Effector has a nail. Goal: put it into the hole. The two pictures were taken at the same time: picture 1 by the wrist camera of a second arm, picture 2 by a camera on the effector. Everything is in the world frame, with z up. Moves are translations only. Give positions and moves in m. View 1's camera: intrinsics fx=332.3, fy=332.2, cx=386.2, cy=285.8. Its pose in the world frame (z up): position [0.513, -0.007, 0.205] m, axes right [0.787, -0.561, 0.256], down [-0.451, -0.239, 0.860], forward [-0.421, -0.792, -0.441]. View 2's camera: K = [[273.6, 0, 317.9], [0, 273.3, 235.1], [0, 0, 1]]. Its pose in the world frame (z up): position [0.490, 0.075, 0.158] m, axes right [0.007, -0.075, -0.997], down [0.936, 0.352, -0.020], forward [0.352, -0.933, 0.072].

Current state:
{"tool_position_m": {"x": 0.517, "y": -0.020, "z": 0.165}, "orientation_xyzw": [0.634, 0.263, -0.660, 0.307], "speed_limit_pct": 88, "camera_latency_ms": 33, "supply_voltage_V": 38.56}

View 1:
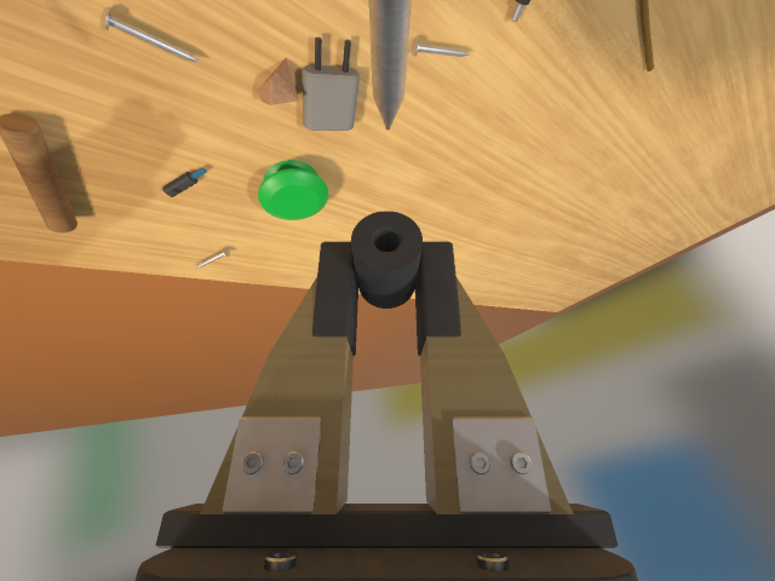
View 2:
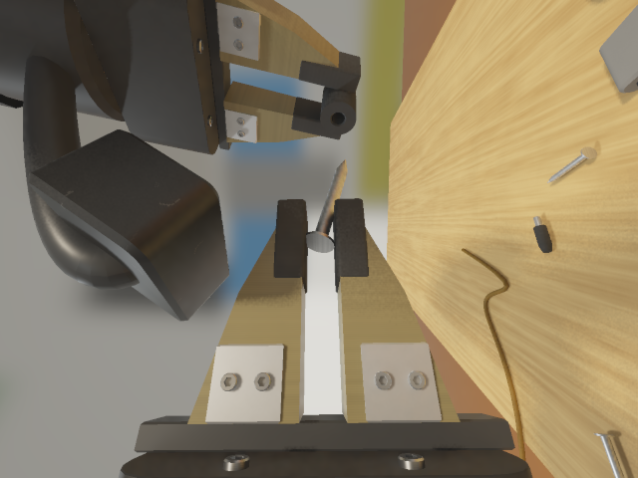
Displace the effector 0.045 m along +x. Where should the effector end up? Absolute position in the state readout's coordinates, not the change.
{"x": 0.562, "y": -0.020, "z": 0.165}

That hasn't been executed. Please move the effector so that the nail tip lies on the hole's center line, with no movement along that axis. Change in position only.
{"x": -0.001, "y": 0.001, "z": 0.004}
